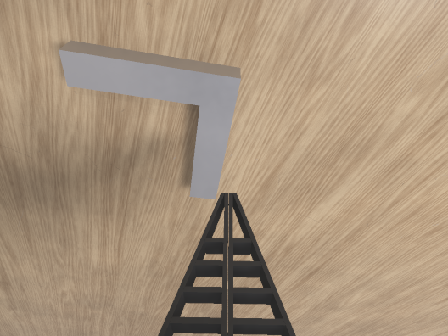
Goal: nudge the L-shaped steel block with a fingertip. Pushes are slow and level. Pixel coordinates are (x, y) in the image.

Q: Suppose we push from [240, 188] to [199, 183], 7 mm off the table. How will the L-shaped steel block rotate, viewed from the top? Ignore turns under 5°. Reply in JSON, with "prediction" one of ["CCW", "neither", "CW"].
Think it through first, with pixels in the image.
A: In the image, it goes mostly left.
The center of mass is at [183, 116].
The push's line passes below the center of mass.
Pushing left, below the center of mass, turns it clockwise.
Answer: {"prediction": "CW"}
